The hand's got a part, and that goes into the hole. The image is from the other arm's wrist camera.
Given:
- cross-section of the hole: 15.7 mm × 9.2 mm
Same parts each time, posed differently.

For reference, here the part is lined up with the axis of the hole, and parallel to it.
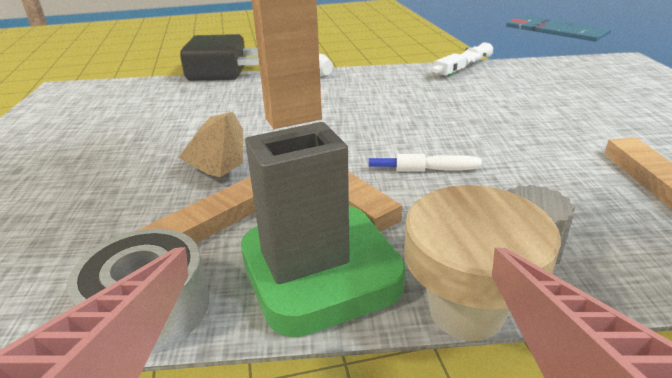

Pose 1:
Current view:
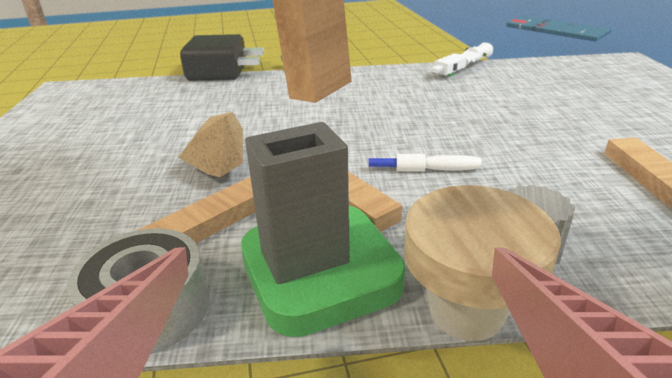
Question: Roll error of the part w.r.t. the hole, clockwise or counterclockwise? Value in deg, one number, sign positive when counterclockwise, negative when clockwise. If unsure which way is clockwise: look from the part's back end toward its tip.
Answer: 30.8
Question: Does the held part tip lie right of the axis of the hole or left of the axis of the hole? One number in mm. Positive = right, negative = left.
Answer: 7.6
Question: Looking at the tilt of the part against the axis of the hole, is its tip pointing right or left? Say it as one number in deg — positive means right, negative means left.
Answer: 4.7
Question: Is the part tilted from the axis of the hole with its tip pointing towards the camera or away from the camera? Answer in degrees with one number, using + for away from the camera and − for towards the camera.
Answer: -1.4
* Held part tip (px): [321, 90]

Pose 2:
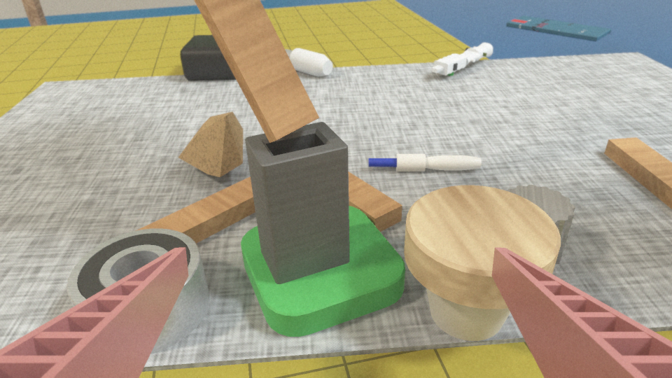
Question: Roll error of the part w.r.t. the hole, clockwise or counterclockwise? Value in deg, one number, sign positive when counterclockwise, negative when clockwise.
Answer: 6.7
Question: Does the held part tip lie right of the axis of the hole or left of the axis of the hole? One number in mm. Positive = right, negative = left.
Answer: 0.0
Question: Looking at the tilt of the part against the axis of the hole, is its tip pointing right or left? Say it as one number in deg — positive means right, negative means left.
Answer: 22.9
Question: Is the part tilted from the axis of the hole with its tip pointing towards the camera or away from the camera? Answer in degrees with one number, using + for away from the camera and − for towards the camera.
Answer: -23.7
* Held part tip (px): [294, 130]

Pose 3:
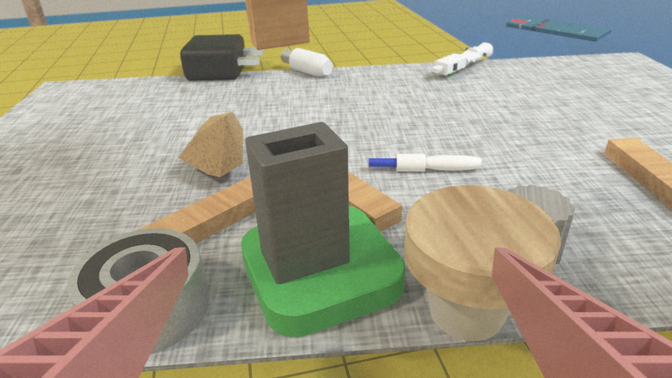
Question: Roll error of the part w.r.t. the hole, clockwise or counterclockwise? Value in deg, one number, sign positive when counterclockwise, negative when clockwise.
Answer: -3.1
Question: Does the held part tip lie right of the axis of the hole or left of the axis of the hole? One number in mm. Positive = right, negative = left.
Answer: -1.9
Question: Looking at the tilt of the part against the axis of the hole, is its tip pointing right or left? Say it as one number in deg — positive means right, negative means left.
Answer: 0.9
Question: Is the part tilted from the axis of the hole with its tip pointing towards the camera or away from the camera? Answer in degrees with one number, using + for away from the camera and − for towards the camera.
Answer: -0.2
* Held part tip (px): [280, 42]

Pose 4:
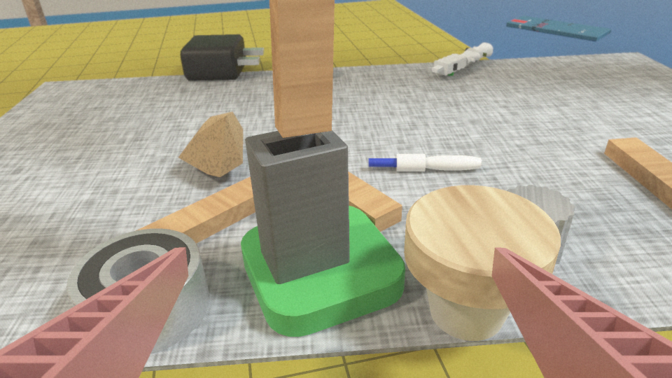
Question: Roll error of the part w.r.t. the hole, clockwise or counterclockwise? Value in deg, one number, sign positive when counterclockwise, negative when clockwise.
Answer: -1.6
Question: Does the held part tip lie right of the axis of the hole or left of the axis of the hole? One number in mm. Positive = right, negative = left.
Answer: 2.5
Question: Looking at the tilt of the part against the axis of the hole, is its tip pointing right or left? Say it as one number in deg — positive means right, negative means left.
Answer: -3.1
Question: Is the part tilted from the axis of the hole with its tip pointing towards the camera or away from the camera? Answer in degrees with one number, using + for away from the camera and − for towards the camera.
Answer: -0.9
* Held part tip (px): [303, 128]

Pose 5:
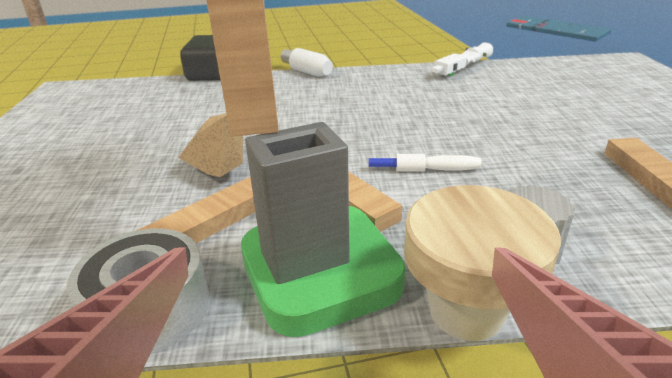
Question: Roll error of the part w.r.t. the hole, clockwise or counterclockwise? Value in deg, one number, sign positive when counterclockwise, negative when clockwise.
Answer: -16.2
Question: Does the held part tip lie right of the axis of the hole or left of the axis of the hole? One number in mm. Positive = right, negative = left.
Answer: -11.6
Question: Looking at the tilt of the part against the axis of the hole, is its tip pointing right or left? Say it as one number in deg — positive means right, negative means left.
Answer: 0.9
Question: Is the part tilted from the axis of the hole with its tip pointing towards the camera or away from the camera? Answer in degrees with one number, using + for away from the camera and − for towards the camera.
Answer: -1.0
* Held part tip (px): [254, 129]
